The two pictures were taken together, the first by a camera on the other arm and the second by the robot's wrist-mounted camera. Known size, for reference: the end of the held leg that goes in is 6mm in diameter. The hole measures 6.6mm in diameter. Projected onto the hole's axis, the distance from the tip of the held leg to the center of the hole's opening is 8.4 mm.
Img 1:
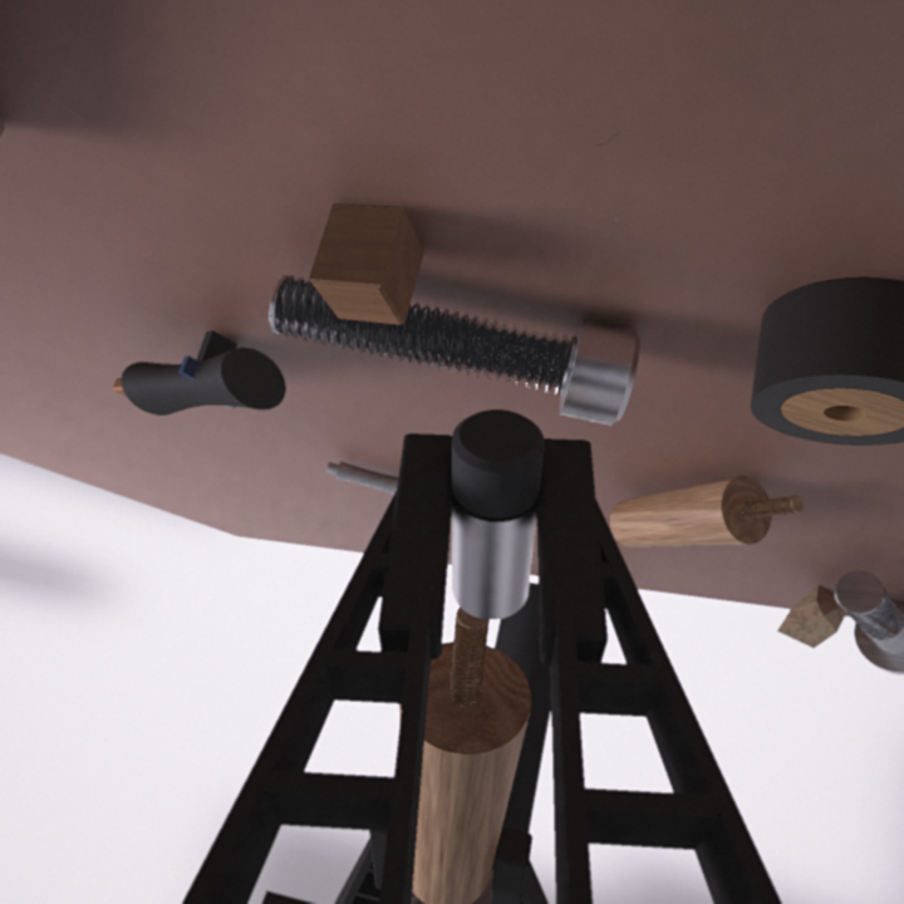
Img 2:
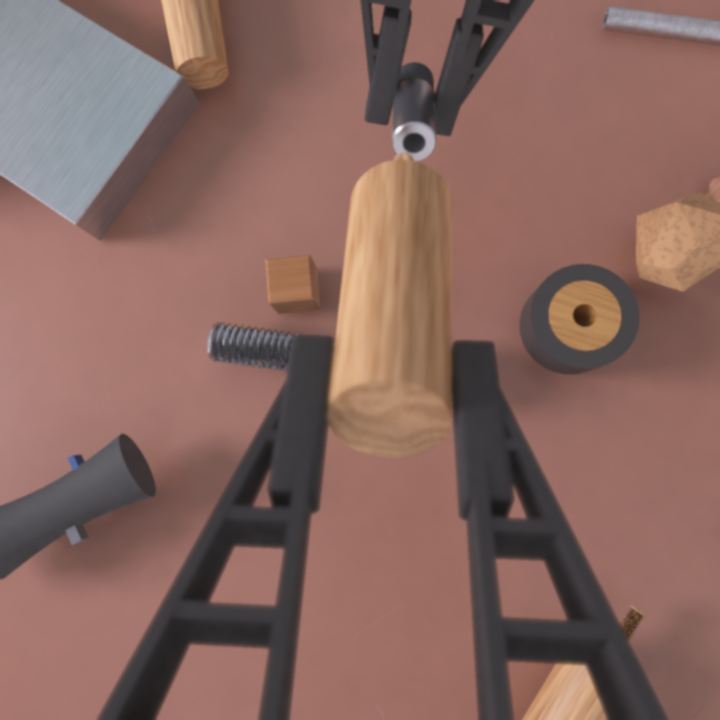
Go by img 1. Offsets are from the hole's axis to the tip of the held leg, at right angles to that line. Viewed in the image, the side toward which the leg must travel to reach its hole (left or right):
Right
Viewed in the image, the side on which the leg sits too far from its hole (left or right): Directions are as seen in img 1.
Left
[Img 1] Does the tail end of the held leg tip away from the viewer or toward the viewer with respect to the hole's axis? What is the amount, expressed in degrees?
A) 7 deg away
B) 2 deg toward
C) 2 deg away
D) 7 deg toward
D
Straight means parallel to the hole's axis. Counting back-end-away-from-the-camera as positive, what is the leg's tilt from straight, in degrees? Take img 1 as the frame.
-7 degrees
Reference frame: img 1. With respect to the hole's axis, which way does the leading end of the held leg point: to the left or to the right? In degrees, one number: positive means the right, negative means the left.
+3
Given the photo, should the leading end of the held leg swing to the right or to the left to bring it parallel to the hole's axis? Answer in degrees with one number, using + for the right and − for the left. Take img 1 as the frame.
-3
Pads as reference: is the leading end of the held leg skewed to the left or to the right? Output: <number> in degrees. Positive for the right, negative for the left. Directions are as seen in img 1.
+2
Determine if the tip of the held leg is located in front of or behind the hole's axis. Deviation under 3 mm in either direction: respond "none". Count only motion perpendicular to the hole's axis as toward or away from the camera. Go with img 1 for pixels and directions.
none
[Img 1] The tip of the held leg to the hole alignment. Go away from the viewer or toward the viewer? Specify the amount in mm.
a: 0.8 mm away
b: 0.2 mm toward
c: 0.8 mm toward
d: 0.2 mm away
c
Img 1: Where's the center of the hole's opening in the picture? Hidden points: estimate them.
(490, 589)
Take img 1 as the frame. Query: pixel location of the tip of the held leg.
(473, 614)
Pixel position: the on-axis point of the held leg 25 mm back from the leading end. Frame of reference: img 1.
(463, 703)
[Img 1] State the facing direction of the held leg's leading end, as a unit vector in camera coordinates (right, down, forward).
[0.05, -0.80, -0.60]
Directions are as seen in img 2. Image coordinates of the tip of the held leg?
(403, 162)
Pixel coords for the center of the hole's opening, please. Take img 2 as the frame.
(414, 143)
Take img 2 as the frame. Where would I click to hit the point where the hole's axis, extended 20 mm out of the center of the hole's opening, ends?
(414, 188)
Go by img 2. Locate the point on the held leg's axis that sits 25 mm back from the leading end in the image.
(400, 213)
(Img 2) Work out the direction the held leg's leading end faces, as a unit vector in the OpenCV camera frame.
[0.08, -0.72, 0.69]
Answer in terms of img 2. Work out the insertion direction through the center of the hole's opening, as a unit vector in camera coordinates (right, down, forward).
[0.05, -0.80, 0.60]
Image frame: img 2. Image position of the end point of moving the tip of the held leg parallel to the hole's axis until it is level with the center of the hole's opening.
(404, 143)
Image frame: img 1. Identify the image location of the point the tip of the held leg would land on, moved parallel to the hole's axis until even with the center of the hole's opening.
(473, 584)
